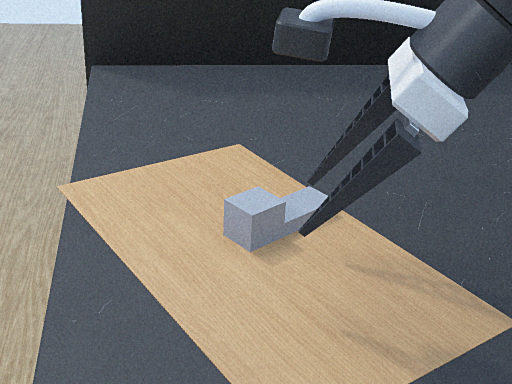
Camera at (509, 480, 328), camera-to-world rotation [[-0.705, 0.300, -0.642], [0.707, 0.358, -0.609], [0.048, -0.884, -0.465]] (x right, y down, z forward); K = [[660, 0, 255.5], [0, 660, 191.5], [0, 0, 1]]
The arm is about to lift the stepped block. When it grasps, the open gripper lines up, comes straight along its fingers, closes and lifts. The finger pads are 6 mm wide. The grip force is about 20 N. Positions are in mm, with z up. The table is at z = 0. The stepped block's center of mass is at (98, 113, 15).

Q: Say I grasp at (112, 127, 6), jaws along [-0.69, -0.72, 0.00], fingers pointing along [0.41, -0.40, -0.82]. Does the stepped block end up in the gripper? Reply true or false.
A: false
